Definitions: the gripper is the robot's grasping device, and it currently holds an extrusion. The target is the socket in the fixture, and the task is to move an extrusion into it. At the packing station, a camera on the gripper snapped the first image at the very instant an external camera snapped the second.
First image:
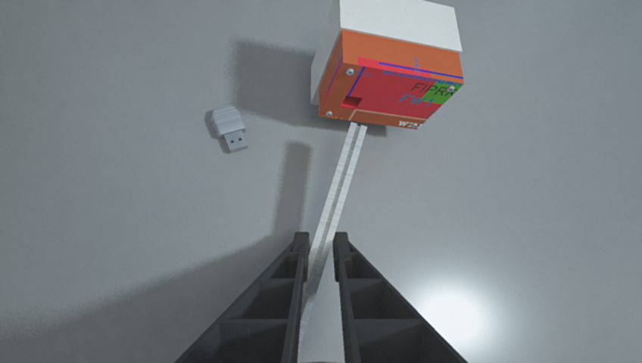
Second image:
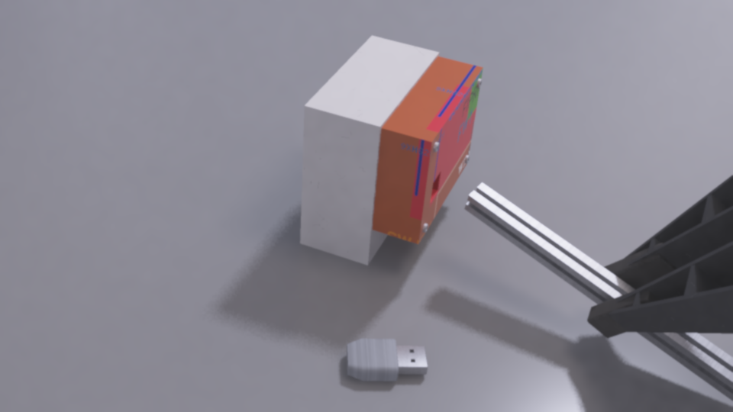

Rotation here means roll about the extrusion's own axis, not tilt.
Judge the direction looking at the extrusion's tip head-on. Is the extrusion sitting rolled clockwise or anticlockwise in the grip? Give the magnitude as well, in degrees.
Anticlockwise, 1 degree

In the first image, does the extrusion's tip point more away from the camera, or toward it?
Away
